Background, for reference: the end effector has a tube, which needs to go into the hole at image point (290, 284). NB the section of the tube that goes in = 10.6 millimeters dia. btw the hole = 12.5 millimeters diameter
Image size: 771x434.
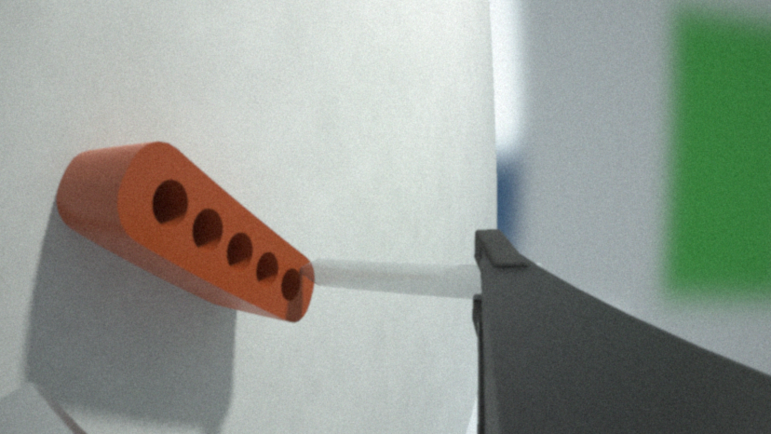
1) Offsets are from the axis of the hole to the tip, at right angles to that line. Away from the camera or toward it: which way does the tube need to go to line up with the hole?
toward
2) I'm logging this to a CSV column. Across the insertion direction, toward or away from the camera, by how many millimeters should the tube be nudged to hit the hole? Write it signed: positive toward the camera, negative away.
5.8
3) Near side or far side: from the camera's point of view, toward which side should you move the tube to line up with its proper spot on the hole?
Near side
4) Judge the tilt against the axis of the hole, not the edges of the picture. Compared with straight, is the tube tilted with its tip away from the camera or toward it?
It's tilted with its tip away from the camera.
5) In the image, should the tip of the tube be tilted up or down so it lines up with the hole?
up
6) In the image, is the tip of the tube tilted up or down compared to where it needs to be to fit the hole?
down
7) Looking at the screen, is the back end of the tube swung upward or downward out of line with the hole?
upward
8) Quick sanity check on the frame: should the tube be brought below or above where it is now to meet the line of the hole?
Below
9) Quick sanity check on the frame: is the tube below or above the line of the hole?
Above
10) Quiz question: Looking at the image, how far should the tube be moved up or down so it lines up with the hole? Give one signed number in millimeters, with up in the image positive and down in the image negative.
-6.2 mm
